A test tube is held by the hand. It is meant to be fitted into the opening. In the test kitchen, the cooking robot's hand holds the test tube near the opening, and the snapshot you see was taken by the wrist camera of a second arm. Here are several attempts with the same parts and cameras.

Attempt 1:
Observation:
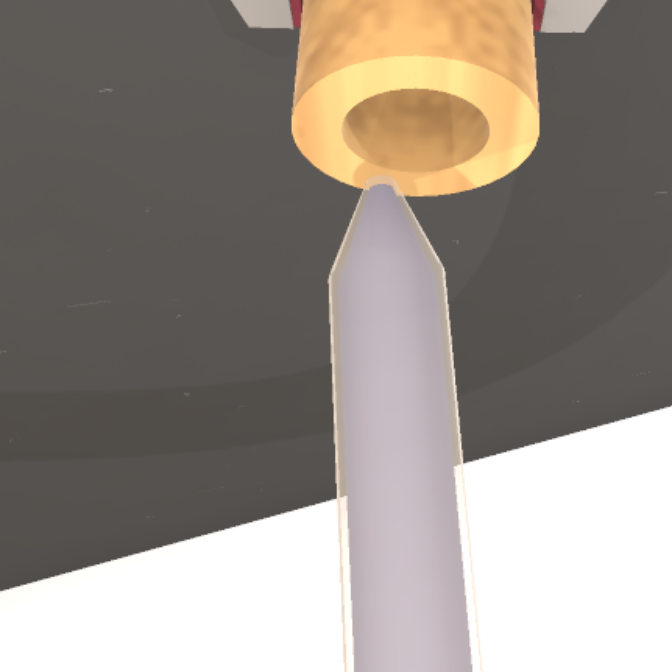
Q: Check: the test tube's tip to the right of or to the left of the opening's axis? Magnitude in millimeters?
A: 3.2 mm left
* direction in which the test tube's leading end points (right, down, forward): [-0.09, -0.87, 0.48]

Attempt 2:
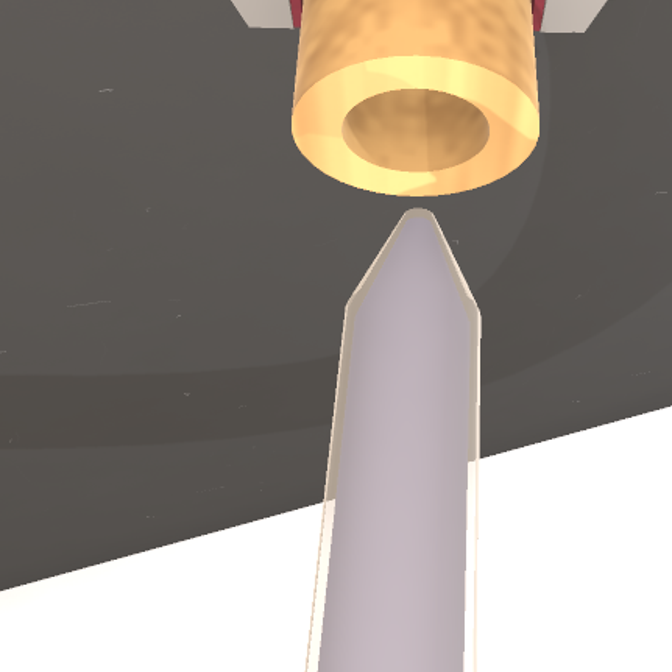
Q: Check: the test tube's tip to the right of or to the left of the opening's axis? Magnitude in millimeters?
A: 0.4 mm right
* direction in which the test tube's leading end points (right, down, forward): [0.04, -0.74, 0.67]

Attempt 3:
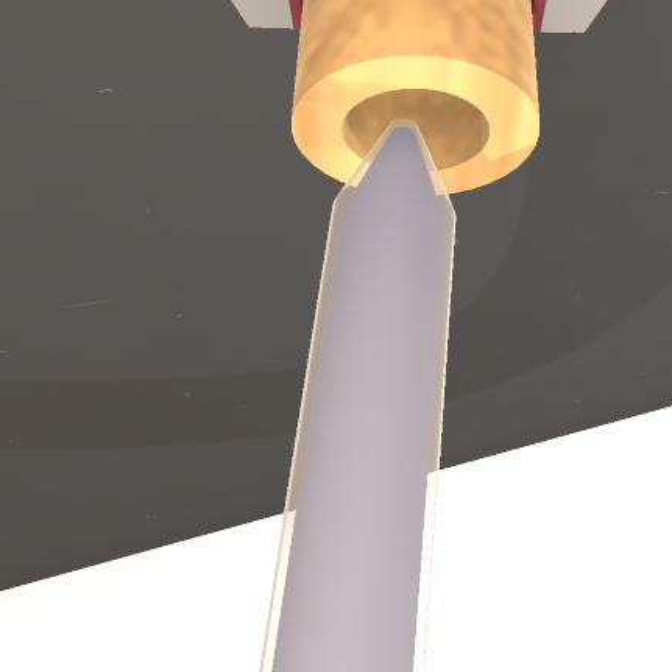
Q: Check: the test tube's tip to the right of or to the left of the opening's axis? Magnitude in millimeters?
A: 1.1 mm left
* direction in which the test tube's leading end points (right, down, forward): [0.07, -0.77, 0.63]

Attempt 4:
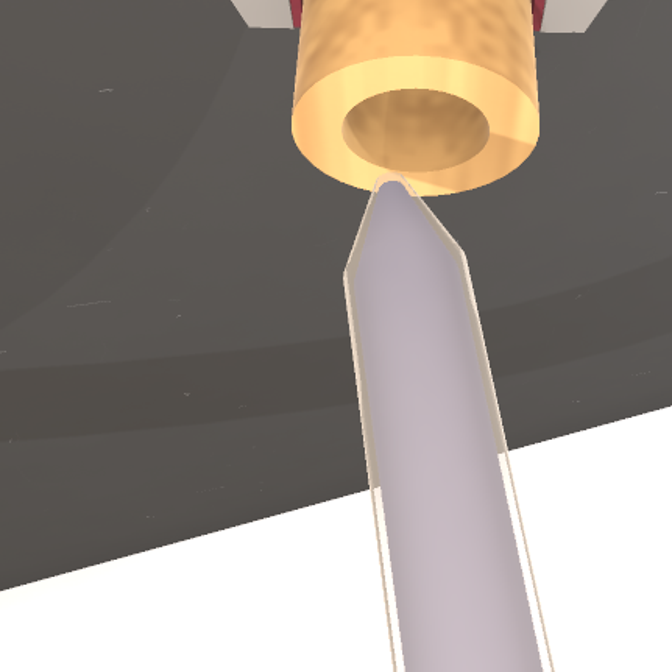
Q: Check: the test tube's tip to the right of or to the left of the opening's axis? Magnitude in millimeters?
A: 2.3 mm left
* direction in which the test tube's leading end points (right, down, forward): [-0.16, -0.76, 0.63]

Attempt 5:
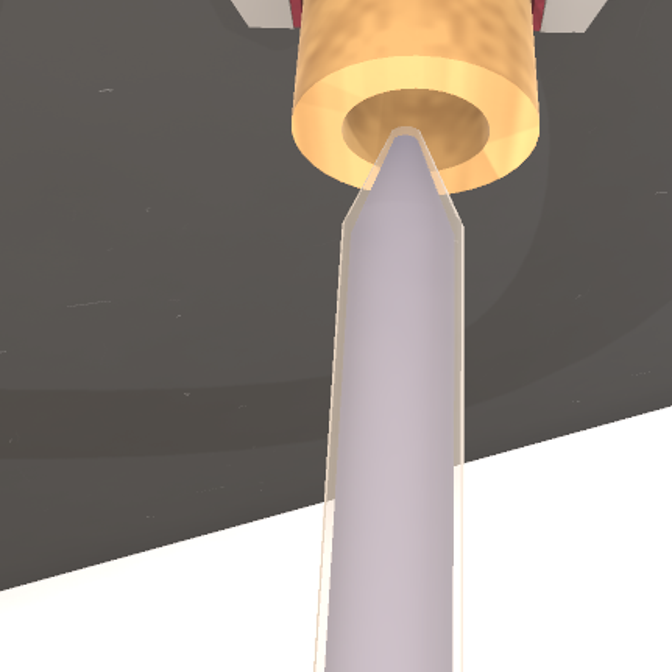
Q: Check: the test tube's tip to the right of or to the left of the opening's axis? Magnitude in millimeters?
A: 0.9 mm left
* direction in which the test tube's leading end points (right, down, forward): [0.01, -0.86, 0.51]
